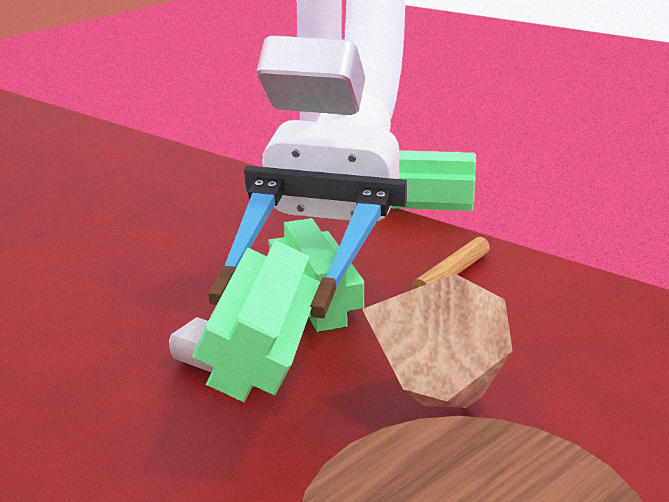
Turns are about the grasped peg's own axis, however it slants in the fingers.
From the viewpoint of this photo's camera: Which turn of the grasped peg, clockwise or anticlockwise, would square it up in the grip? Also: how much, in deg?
25° anticlockwise
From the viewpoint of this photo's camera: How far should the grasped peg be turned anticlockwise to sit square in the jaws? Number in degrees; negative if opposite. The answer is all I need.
25
